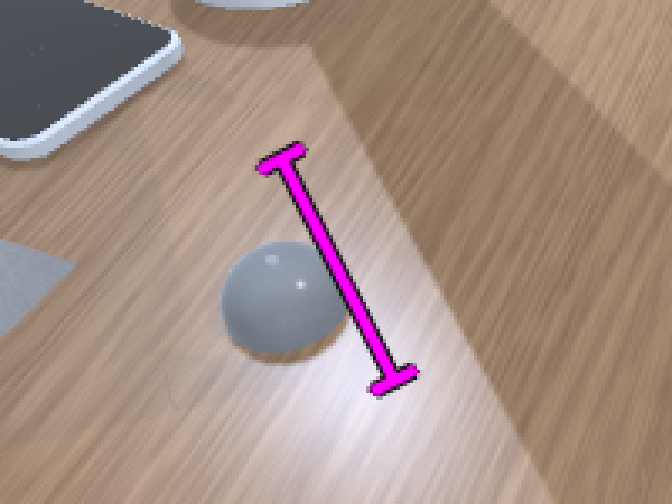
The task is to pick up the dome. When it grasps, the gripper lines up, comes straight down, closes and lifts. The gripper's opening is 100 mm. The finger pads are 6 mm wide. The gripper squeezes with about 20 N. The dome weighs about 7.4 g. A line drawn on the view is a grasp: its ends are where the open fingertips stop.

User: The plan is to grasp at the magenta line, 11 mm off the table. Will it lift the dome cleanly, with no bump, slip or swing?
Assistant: No.
